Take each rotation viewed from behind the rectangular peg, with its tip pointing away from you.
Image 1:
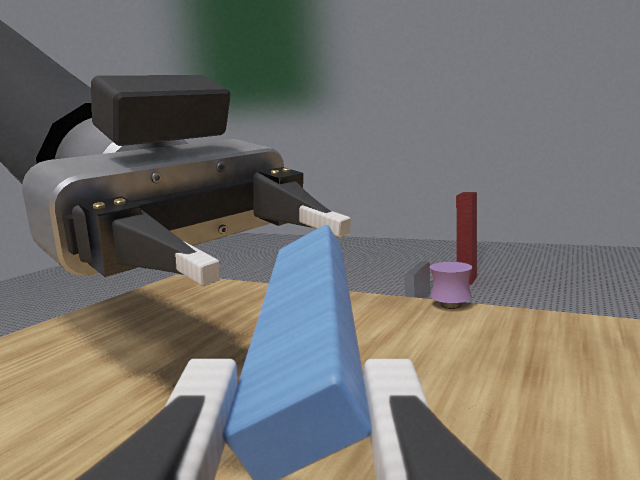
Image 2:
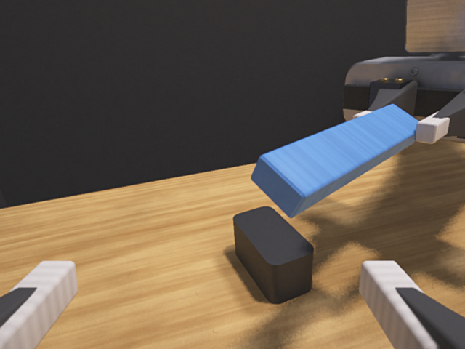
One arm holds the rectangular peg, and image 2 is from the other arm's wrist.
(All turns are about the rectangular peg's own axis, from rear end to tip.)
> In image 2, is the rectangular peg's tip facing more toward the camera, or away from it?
toward
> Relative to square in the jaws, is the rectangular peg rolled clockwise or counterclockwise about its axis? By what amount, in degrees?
29° counterclockwise
